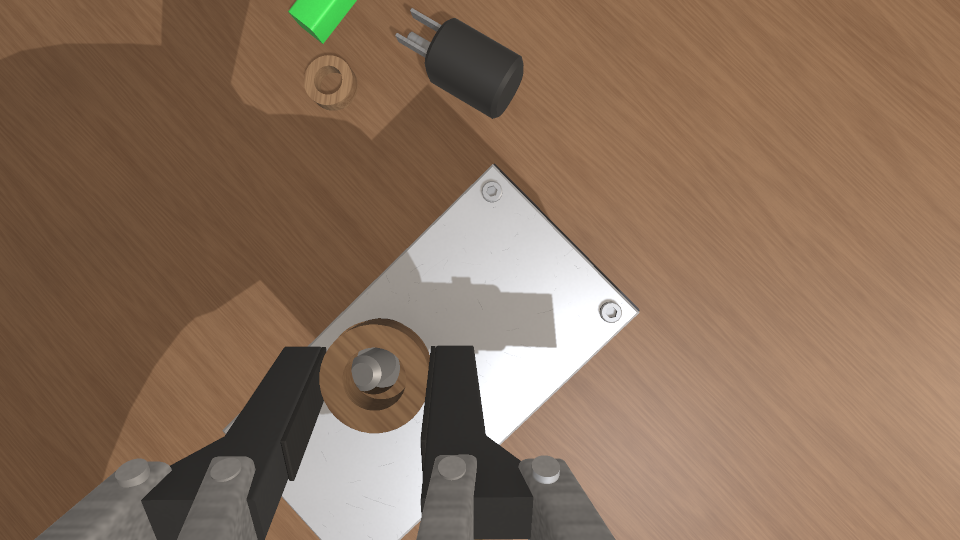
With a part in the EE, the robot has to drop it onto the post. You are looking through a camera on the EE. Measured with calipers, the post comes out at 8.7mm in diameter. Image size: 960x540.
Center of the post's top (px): (361, 374)
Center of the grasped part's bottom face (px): (381, 369)
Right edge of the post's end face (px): (373, 374)
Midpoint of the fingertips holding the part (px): (380, 363)
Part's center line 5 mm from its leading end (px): (377, 375)
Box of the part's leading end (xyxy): [330, 319, 431, 419]
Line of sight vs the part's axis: 16.2°
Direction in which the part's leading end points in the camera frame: [0.00, -0.04, 1.00]
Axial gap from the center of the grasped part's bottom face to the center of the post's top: 1.3 mm
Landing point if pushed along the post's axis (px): (382, 368)
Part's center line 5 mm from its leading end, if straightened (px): (375, 373)
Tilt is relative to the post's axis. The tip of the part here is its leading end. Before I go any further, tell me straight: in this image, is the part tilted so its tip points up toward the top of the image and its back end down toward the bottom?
Yes
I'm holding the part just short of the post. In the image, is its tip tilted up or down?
Up
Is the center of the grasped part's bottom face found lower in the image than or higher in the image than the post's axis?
Higher
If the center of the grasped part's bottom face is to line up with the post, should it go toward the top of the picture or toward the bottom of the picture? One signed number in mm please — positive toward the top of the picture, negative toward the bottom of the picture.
-1.4
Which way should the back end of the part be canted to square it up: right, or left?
It should be canted left.
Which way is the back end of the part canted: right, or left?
It's canted right.
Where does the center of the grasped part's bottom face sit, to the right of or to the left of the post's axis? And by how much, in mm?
5.0 mm right
